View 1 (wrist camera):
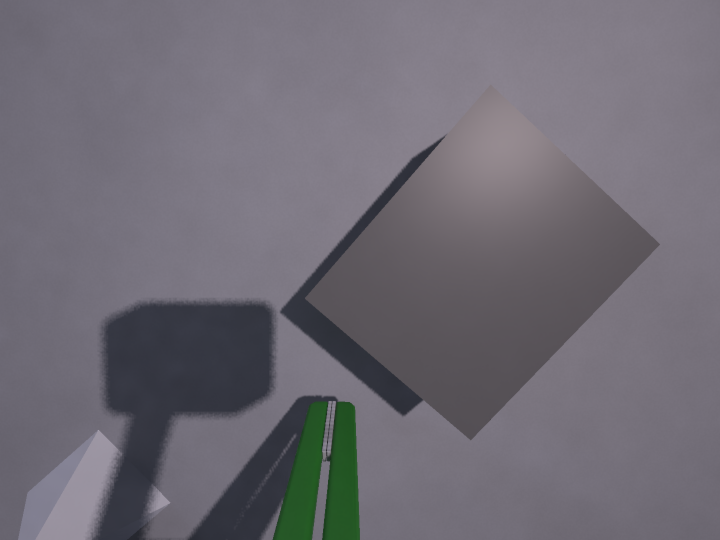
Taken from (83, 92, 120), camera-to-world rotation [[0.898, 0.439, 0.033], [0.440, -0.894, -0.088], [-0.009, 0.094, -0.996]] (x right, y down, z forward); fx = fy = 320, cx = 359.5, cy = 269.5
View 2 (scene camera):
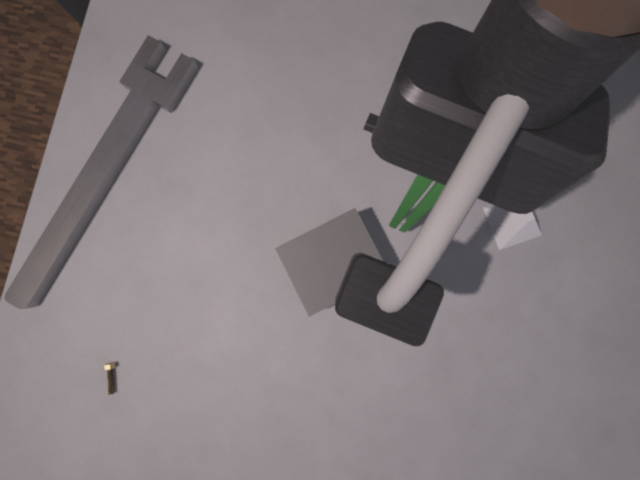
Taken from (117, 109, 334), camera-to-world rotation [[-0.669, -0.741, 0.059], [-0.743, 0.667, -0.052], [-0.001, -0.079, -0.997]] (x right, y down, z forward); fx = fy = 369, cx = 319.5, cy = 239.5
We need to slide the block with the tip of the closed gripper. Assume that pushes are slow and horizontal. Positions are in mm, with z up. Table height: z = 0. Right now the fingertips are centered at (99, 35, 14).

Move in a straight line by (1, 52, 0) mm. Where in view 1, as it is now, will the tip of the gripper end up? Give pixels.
(403, 273)

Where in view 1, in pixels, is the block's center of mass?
(460, 266)

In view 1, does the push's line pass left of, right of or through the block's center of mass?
Left of it

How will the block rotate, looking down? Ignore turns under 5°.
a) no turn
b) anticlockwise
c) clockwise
c
